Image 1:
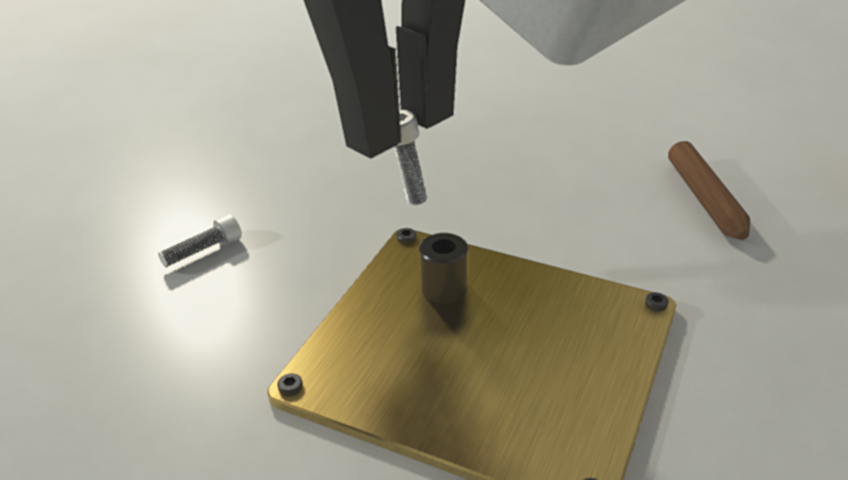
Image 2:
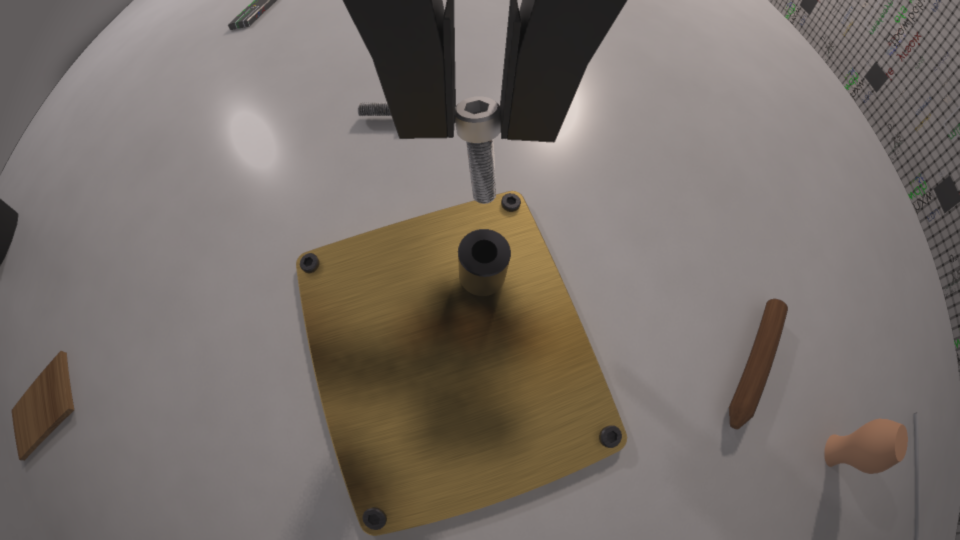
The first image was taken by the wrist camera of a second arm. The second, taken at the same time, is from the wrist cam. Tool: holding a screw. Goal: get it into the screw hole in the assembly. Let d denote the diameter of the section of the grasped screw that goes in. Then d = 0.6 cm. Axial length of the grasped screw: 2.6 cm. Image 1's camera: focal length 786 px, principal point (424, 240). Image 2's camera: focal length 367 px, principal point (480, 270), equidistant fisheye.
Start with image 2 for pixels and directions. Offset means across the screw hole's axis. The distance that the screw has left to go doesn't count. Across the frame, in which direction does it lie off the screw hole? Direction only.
left
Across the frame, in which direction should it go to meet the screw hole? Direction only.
right
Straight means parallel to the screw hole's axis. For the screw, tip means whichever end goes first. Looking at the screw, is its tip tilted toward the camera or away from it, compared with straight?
toward
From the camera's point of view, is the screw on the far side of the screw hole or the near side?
The far side
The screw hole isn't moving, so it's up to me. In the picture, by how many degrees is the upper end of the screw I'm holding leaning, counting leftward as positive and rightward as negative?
6°
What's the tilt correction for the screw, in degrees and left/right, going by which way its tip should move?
6° left
